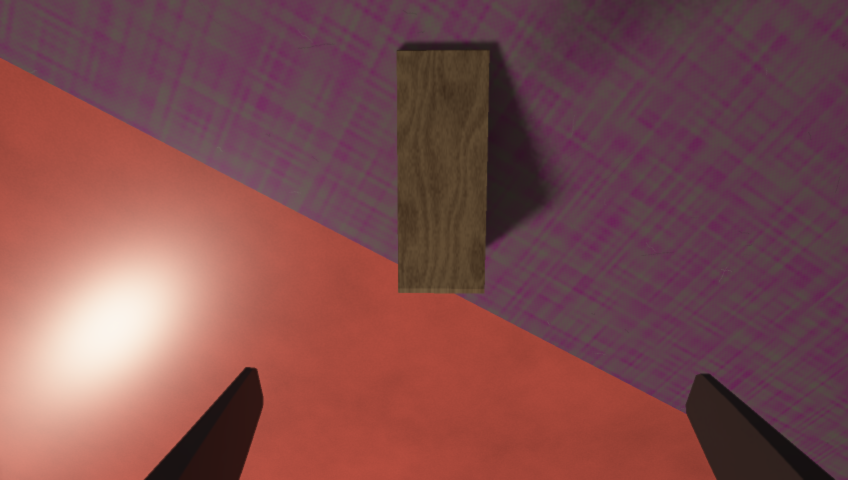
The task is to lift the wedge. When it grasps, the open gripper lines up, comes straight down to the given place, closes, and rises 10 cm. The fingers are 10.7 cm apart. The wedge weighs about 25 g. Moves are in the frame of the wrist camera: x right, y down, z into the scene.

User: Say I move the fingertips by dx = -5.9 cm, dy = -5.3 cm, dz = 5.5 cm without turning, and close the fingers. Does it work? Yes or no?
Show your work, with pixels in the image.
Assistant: Open fingertips: [153, 195] and [443, 197]
Their height above the table: 1.3 cm
Way in: a finger hits the wedge at [447, 218].
Answer: No

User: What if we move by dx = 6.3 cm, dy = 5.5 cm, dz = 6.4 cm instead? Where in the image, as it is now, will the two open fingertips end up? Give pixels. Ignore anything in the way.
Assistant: [480, 473] and [759, 479]

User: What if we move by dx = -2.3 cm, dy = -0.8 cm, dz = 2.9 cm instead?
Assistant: [218, 330] and [561, 335]

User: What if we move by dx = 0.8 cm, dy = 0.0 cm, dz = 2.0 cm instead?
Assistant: [312, 362] and [678, 367]

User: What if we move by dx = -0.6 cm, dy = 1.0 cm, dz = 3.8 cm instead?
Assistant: [282, 379] and [604, 383]
